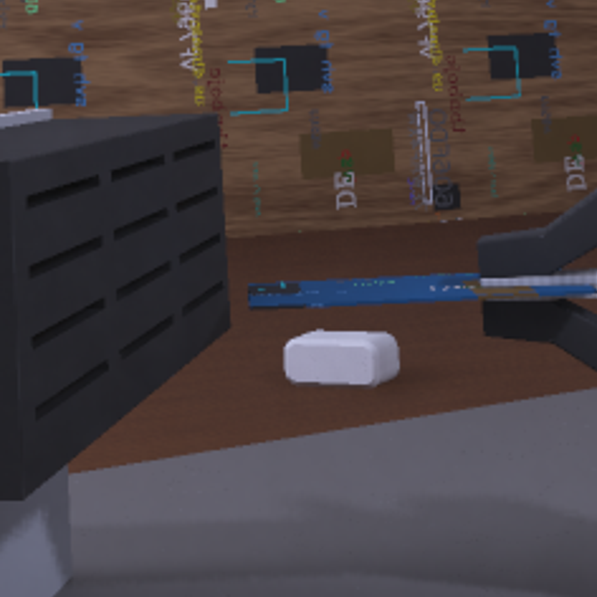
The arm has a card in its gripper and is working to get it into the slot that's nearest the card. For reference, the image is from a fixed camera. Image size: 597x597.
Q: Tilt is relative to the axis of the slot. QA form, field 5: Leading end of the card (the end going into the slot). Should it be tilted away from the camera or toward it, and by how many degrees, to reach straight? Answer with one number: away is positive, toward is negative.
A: 10°

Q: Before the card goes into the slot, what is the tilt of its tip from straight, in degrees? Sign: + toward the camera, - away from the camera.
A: +10°

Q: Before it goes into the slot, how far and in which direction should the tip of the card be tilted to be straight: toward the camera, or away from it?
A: 10° away from the camera

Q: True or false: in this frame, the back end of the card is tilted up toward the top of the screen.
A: True
